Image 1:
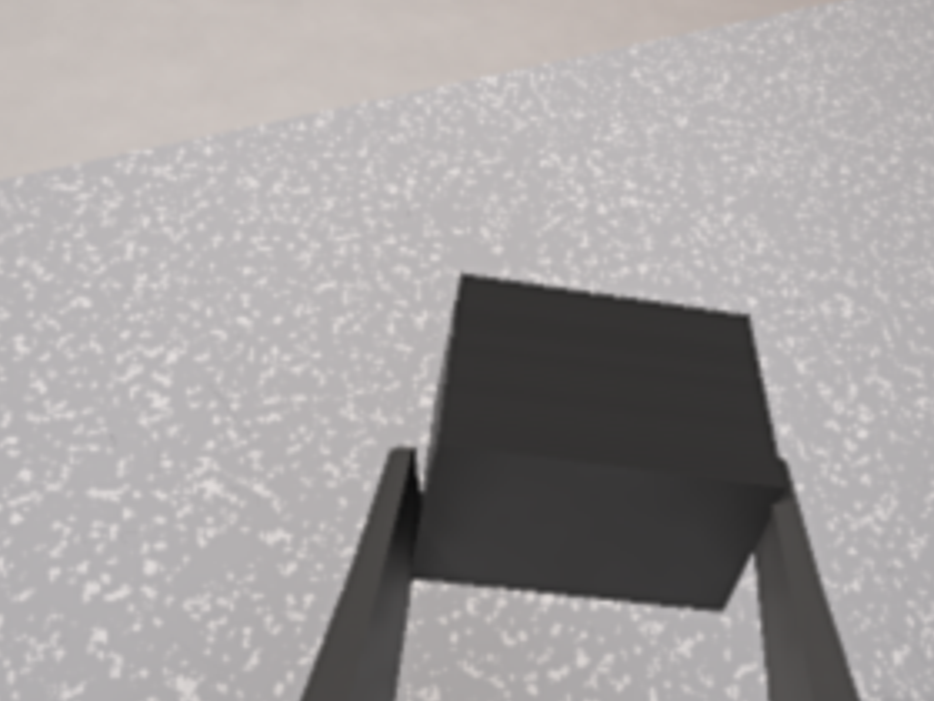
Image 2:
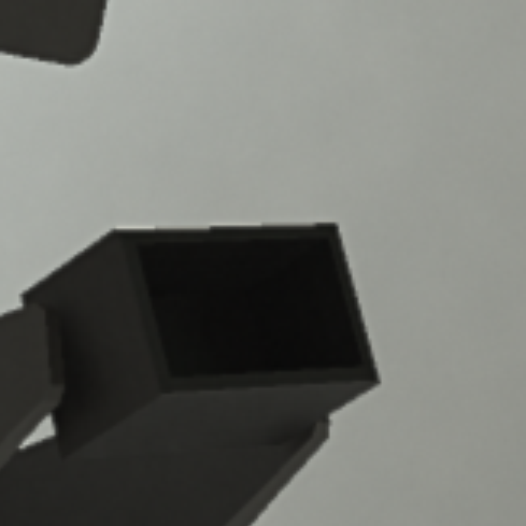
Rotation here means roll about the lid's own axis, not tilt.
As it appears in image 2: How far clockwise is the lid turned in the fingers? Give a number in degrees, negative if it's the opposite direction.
-11.2
